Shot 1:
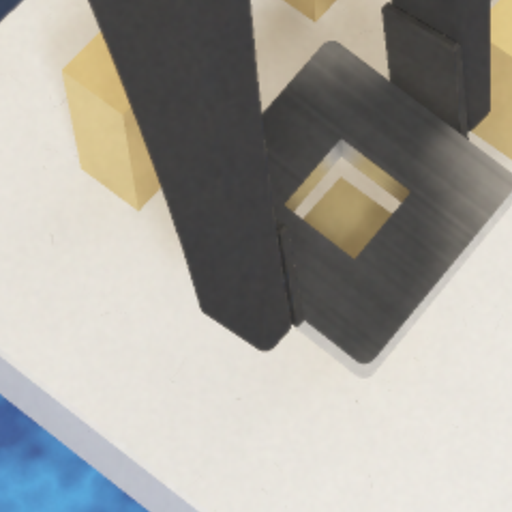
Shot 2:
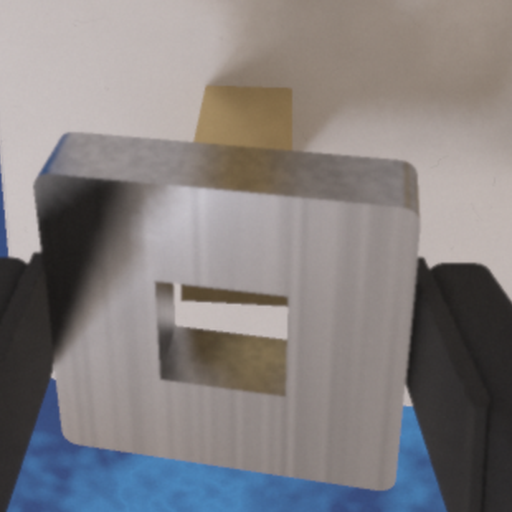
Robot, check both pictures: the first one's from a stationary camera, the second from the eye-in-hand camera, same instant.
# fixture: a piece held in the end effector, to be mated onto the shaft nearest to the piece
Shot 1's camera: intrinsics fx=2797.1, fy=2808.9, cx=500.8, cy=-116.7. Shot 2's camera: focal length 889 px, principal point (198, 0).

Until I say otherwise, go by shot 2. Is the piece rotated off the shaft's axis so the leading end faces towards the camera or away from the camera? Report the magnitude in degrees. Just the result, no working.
Towards, 5.8°

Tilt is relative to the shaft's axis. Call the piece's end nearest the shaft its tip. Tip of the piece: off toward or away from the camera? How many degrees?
Toward, 5.8°

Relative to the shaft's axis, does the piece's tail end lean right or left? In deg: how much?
Left, 4.9°

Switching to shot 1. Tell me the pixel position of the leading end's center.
(347, 215)

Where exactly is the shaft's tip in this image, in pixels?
(346, 229)

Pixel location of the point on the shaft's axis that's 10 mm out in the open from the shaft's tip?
(345, 200)

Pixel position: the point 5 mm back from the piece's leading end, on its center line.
(347, 204)

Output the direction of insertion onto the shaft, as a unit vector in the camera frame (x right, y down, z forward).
[-0.03, 0.55, 0.84]

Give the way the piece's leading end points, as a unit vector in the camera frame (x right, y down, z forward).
[-0.05, 0.43, 0.90]

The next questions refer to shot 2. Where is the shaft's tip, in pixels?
(235, 257)

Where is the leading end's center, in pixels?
(233, 286)

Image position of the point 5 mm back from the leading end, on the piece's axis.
(226, 318)

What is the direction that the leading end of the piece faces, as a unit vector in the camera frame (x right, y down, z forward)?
[0.19, -0.40, 0.90]

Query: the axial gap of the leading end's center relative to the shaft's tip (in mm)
5.3 mm

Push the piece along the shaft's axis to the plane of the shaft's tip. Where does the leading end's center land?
(235, 259)

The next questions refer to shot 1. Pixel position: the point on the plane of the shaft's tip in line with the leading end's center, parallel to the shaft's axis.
(347, 230)
